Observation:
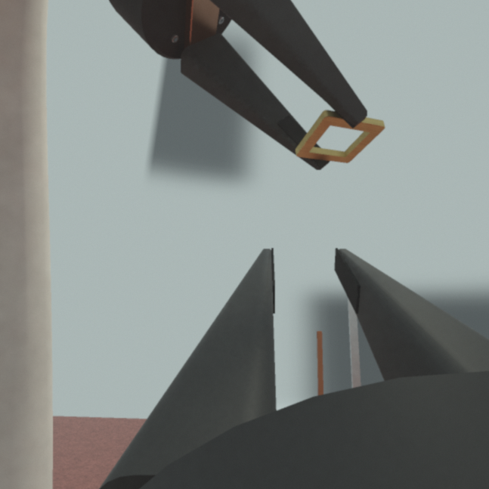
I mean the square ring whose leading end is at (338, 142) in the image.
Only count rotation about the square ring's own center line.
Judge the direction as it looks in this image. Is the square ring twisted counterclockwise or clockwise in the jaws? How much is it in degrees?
Clockwise, 4.0°
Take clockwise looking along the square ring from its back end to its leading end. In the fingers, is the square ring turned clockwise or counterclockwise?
Counterclockwise
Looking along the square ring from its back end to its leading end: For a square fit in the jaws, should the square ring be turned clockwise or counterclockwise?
Clockwise
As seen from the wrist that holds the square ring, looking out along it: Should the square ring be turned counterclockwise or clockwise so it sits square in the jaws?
Clockwise
